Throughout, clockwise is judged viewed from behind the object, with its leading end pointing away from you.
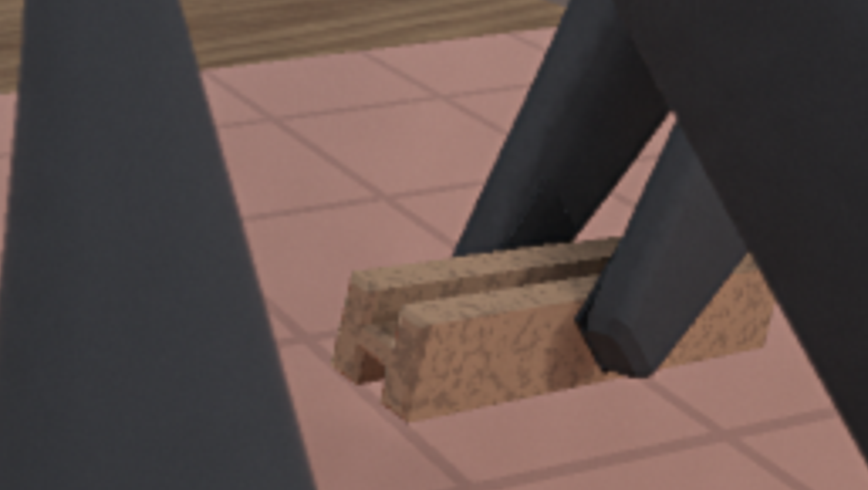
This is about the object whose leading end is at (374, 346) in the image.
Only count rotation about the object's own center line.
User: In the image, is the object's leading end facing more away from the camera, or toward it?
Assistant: Toward
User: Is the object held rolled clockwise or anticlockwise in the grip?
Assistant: Anticlockwise
